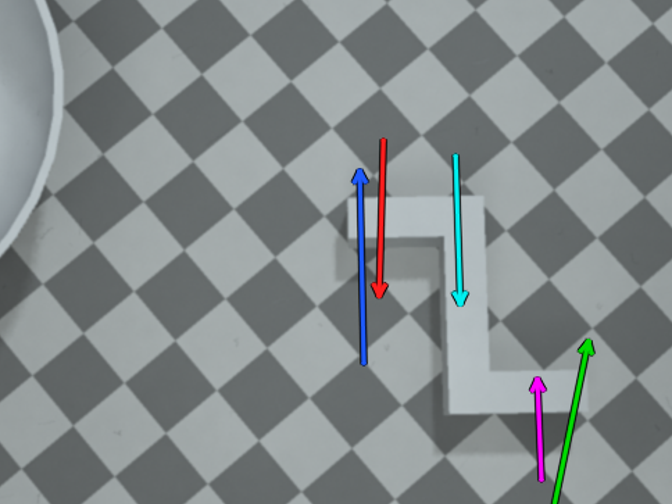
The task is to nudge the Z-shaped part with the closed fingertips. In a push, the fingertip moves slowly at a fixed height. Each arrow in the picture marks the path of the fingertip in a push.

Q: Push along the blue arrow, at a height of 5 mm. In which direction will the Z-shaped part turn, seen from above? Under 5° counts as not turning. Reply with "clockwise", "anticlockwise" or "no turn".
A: clockwise
